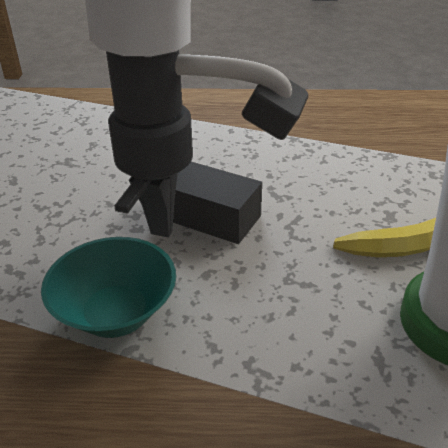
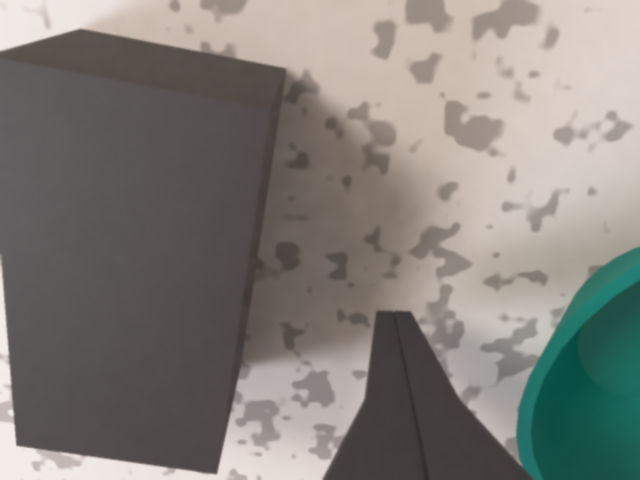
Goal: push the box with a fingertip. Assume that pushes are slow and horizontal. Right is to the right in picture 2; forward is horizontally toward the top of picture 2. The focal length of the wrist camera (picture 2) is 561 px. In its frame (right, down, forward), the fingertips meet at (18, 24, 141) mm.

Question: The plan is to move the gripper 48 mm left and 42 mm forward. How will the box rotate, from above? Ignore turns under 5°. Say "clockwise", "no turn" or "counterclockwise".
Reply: counterclockwise

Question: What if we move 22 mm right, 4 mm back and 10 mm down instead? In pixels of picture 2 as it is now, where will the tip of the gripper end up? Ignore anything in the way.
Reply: (467, 325)
